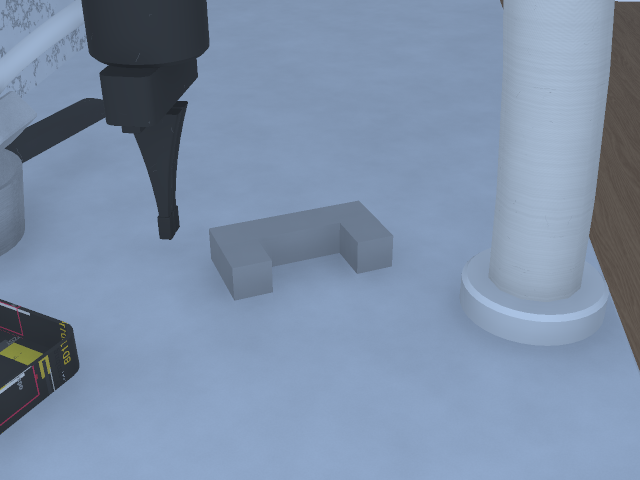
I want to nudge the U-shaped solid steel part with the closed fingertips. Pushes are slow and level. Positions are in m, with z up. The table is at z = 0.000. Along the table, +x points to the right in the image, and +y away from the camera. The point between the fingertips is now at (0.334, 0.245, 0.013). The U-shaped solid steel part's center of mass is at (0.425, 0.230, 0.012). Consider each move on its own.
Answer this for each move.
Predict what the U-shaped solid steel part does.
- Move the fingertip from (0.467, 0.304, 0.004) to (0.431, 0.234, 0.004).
It slides, and turns clockwise by about 25° (seen from above).
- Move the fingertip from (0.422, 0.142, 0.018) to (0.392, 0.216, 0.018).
It slides, and turns clockwise by about 30° (seen from above).
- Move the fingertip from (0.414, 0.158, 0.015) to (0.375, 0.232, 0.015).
It slides, and turns clockwise by about 45° (seen from above).
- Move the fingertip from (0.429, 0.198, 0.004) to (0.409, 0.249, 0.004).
It slides, and turns clockwise by about 25° (seen from above).
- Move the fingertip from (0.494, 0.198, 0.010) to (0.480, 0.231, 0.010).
It slides, and turns counterclockwise by about 15° (seen from above).
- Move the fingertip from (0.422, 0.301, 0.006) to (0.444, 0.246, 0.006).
It slides, and turns clockwise by about 20° (seen from above).
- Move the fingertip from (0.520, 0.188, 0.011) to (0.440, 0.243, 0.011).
It slides, and turns counterclockwise by about 35° (seen from above).
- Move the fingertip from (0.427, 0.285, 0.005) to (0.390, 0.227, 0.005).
It slides, and turns counterclockwise by about 15° (seen from above).
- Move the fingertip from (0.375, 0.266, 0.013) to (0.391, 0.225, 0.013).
It slides, and turns counterclockwise by about 20° (seen from above).
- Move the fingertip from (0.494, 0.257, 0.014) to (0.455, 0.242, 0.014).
It slides along with almost no turn.
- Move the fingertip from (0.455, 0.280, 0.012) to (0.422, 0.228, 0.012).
It slides, and turns clockwise by about 20° (seen from above).
